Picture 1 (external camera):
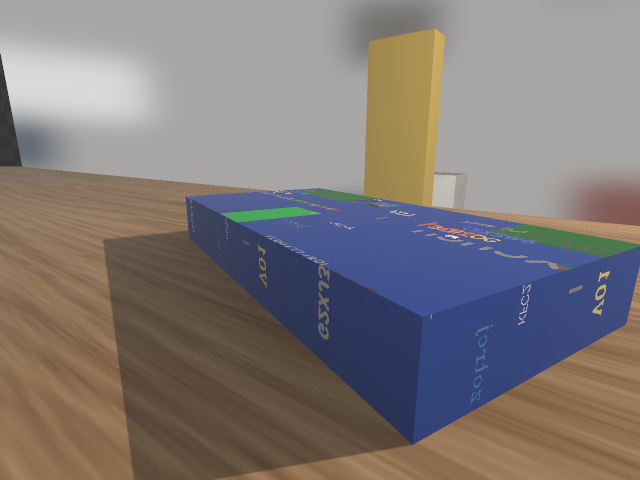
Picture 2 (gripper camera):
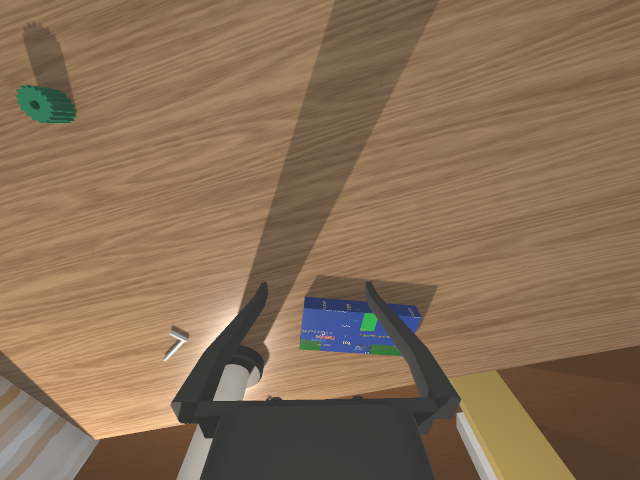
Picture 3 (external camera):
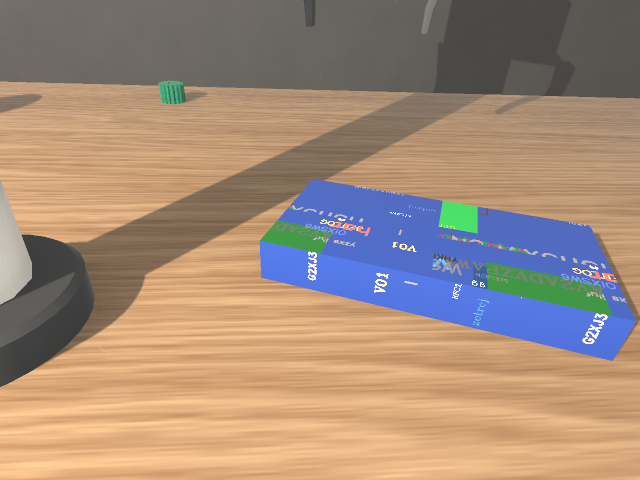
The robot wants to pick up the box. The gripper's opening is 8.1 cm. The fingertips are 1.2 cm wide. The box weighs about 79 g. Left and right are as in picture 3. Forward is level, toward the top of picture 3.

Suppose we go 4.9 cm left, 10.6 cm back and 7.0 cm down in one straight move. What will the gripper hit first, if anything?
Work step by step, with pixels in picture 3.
Path of the gripper's tip: (366, 29) to (293, 167)
Height above the table: 10.5 cm to 3.5 cm
Nothing is in the way.
Answer: Nothing
